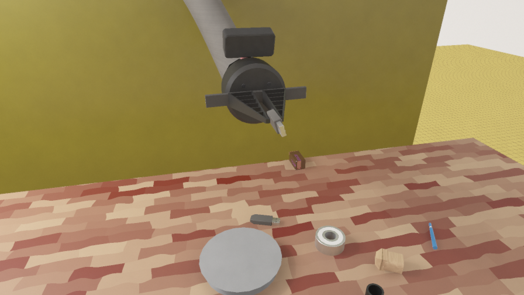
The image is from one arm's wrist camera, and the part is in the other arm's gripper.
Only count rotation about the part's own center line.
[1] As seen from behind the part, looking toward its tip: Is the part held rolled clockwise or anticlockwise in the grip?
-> Clockwise
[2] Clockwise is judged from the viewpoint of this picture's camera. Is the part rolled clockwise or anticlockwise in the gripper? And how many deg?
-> Anticlockwise, 16°
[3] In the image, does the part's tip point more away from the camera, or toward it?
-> Toward
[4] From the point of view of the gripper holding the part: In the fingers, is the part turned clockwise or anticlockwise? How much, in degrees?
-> Clockwise, 16°
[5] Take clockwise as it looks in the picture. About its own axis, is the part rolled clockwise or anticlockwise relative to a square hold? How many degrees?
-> Anticlockwise, 16°
